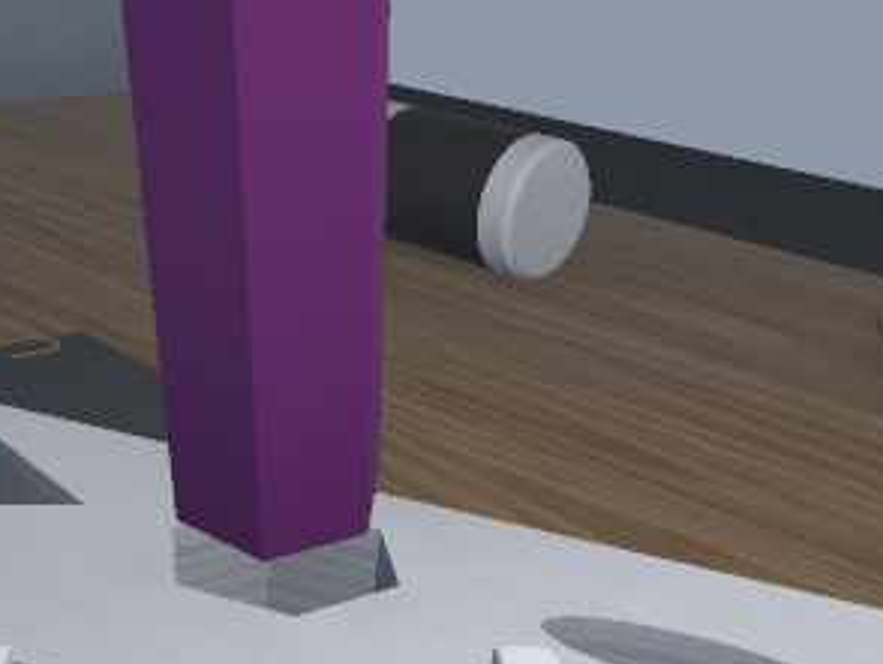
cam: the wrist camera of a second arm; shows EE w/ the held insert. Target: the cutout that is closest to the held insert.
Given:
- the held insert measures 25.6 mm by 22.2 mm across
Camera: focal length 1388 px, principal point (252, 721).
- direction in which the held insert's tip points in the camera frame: [0.05, 0.70, 0.71]
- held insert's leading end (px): (279, 501)

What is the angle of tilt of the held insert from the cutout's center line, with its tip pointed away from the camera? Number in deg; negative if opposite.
12

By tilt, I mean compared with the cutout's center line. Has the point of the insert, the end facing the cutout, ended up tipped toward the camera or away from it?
Away from it
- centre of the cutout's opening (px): (282, 555)
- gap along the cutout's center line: 6.1 mm

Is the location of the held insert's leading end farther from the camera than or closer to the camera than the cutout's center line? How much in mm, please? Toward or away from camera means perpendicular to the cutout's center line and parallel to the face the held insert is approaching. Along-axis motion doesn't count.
farther, 2.2 mm

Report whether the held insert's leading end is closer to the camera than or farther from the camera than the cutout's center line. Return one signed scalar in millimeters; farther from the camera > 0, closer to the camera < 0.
2.2
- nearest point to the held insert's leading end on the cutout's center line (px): (285, 509)

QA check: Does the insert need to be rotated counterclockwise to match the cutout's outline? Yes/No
Yes
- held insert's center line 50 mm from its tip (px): (262, 58)
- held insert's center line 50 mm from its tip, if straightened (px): (308, 30)
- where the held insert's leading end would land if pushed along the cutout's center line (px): (277, 547)
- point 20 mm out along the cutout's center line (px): (292, 393)
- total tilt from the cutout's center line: 13°
